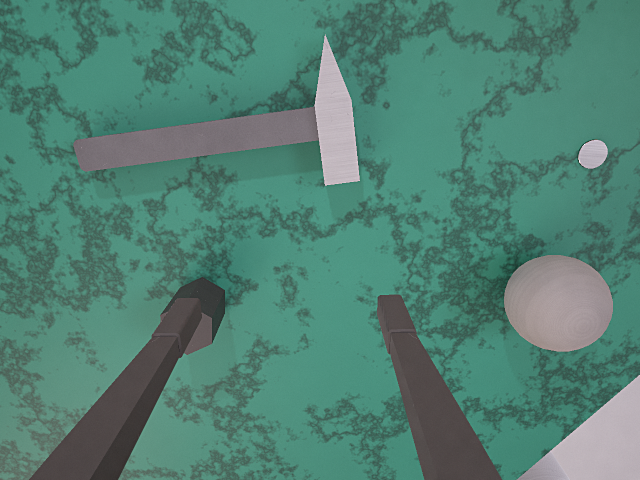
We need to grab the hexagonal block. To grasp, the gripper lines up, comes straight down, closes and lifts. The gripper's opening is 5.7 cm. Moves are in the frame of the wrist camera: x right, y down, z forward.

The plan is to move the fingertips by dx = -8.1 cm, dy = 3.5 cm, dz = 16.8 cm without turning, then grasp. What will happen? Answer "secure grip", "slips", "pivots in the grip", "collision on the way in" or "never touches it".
secure grip
